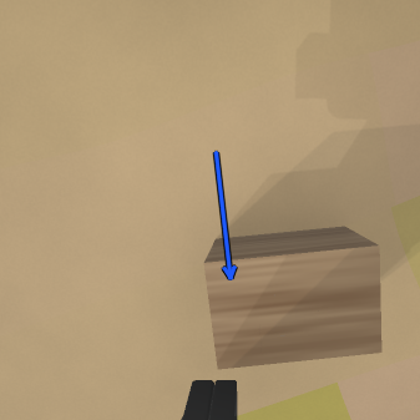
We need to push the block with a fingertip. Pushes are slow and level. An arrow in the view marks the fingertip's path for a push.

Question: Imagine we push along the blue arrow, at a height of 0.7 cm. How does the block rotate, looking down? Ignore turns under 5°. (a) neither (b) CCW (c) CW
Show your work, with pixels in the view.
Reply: The push goes from (216, 153) to (230, 277).
In the view, it goes mostly down.
The center of mass is at (289, 289). Projected to the push's height, it's at (286, 280).
The push's line passes left of the center of mass.
Pushing down, left of the center of mass, turns it counterclockwise.
Answer: b
